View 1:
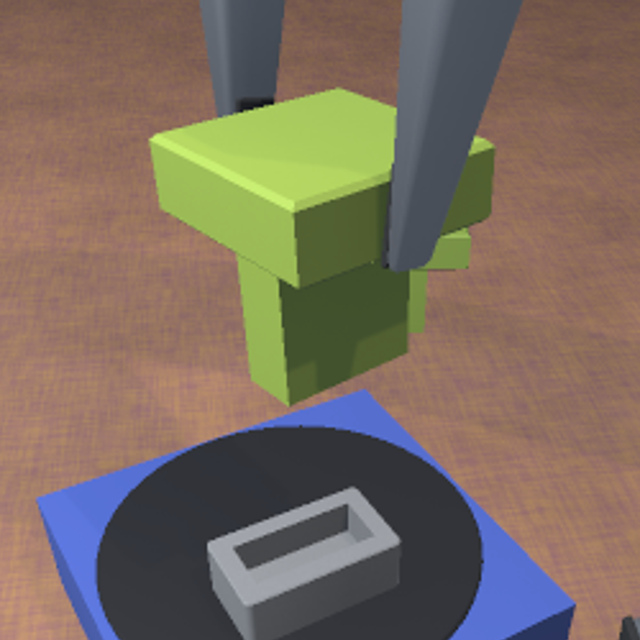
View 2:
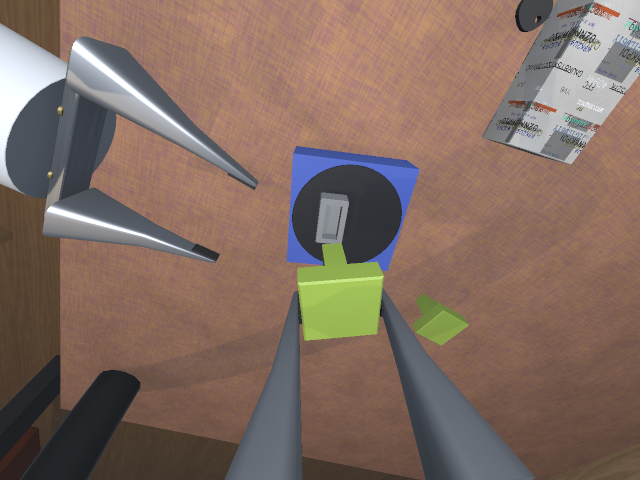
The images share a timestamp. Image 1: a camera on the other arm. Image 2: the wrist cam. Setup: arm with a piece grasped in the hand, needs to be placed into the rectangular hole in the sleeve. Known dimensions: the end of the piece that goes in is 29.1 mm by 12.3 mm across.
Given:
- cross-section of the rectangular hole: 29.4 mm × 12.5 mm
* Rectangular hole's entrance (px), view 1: (304, 541)
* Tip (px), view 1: (331, 365)
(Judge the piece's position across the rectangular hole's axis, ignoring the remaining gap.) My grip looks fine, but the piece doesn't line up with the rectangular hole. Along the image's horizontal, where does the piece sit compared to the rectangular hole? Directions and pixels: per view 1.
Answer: To the right of it.
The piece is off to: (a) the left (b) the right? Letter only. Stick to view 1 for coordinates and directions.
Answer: b
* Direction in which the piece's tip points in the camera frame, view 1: [0.01, 0.78, 0.63]
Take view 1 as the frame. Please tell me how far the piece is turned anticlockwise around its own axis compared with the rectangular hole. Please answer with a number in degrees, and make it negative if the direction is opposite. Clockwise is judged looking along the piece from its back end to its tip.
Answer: 9.4
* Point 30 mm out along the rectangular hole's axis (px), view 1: (299, 436)
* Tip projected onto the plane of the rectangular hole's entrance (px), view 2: (329, 230)
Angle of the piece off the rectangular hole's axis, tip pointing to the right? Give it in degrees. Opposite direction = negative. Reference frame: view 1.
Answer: 1.5
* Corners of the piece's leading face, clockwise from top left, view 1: (250, 379), (368, 329), (408, 352), (289, 406)
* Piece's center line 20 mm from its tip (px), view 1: (326, 270)
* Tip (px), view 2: (332, 262)
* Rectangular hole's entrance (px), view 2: (331, 223)
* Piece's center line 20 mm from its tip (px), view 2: (335, 282)
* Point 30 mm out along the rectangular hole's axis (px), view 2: (333, 241)
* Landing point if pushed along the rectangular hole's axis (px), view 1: (334, 532)
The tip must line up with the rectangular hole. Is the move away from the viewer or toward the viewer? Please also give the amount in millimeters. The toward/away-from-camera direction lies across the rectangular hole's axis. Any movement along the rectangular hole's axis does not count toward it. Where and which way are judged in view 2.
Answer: Toward, 6.8 mm
